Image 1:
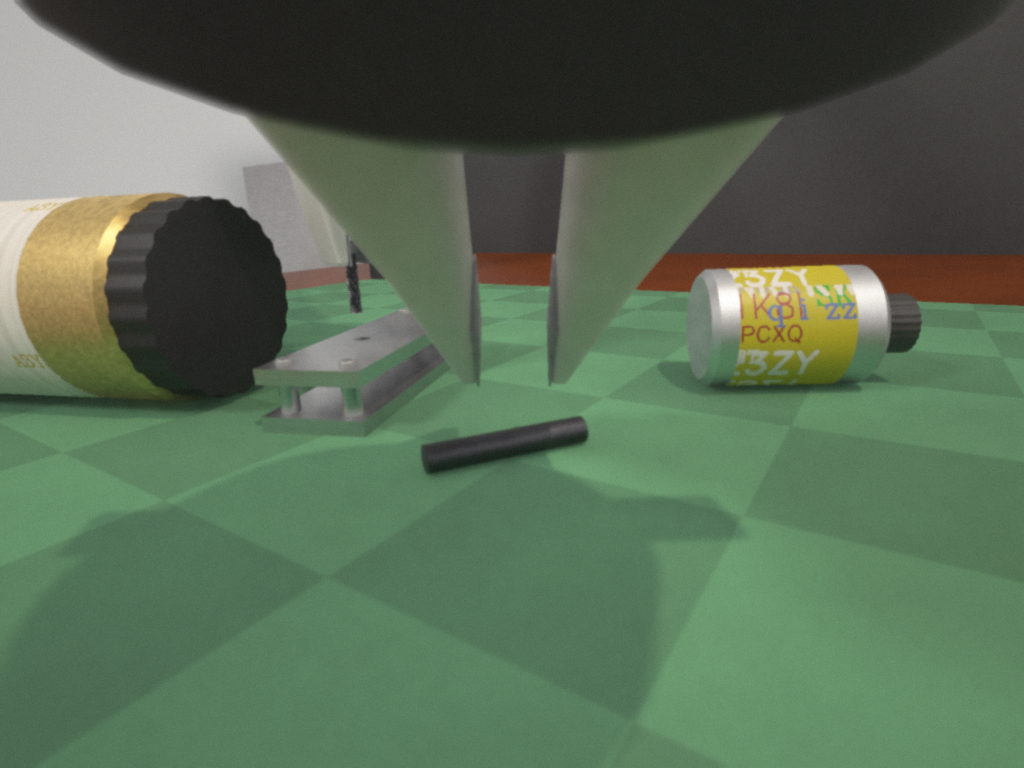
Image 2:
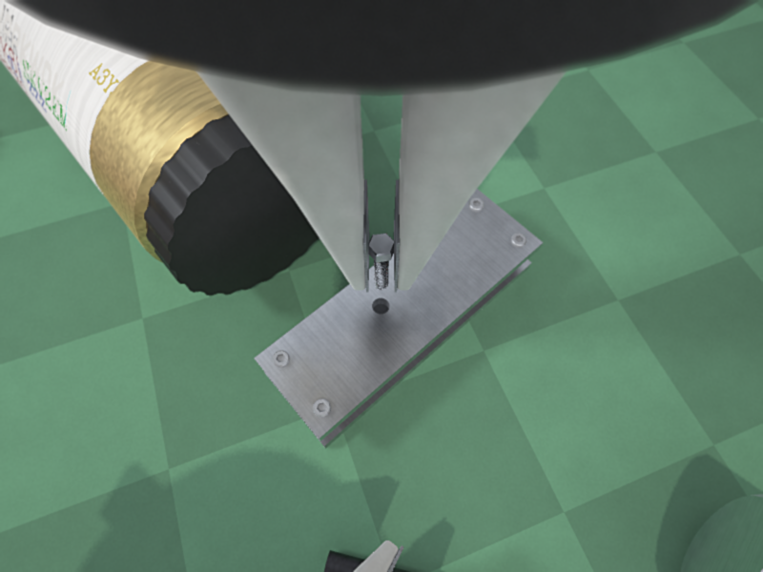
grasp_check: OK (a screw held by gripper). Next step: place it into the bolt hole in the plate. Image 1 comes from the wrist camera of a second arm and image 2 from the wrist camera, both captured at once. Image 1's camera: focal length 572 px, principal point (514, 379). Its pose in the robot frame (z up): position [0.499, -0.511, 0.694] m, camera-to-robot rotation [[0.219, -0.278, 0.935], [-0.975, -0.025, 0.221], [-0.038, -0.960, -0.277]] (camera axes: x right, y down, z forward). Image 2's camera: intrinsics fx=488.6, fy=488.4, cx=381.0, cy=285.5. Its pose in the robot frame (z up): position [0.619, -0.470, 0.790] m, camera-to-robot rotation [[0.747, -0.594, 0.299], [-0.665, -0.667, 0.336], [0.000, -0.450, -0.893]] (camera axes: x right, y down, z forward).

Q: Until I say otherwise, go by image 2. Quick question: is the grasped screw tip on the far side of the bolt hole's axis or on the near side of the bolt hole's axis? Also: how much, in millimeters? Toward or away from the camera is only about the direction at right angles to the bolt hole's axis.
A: 3.3 mm to the far side
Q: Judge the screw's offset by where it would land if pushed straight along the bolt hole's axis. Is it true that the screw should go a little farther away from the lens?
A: No
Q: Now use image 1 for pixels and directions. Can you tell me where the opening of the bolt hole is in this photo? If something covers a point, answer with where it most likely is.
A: (362, 338)
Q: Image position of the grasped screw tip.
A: (356, 313)
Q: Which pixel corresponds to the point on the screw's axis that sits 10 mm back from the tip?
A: (352, 280)
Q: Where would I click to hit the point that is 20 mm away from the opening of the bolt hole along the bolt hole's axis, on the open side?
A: (355, 273)
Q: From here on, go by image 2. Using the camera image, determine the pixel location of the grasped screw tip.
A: (381, 284)
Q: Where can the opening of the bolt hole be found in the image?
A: (380, 305)
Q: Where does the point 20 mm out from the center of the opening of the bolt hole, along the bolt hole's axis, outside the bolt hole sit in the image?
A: (380, 274)
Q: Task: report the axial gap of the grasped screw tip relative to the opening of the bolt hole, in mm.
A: 7.7
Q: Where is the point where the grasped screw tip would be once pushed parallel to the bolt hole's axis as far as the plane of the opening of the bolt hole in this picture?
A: (381, 295)
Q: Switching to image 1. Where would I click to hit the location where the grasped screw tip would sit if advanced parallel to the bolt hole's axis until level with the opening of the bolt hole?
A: (359, 337)
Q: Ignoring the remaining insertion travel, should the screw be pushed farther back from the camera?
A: No.
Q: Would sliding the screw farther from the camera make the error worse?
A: Yes
